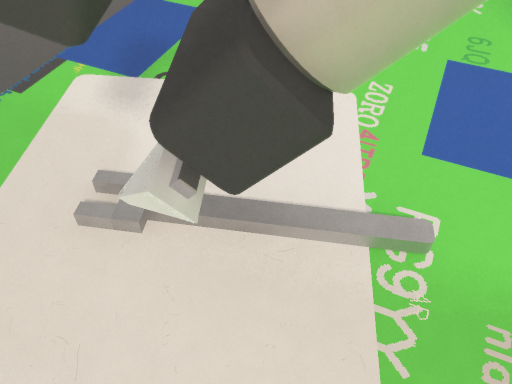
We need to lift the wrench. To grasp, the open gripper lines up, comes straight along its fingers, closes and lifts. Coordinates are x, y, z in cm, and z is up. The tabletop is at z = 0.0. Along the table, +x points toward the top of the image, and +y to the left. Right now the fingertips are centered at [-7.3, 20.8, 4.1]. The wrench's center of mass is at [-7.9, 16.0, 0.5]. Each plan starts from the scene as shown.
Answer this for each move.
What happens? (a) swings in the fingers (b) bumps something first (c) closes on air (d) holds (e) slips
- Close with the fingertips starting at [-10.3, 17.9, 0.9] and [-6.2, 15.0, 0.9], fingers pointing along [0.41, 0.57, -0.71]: e
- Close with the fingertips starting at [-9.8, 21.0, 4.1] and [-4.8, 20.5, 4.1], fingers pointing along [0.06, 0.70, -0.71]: c
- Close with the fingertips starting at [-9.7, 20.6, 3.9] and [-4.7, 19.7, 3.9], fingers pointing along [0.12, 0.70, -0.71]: c
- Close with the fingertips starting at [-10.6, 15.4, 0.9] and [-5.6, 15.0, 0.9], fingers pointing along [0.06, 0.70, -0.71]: d
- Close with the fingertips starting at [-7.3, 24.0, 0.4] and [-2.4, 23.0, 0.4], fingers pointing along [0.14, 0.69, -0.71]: b
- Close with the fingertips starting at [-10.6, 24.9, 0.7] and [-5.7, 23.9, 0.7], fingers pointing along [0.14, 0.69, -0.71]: b
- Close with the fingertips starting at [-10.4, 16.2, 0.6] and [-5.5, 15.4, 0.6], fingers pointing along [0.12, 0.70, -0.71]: d
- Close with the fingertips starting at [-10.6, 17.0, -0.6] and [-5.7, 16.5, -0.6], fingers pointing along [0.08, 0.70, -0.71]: b
